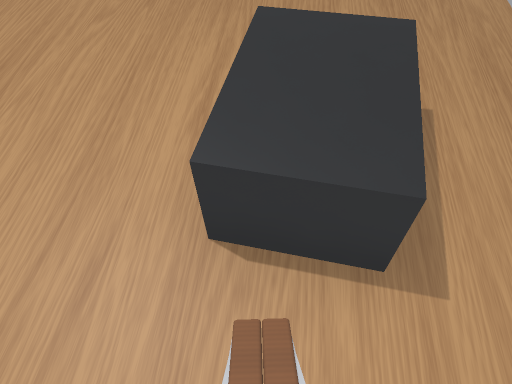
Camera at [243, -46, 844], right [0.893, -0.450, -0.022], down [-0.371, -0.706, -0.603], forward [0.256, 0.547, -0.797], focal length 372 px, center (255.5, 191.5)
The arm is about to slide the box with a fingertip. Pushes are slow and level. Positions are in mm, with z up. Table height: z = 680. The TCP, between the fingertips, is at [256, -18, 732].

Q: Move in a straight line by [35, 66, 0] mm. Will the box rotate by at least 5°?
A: Yes
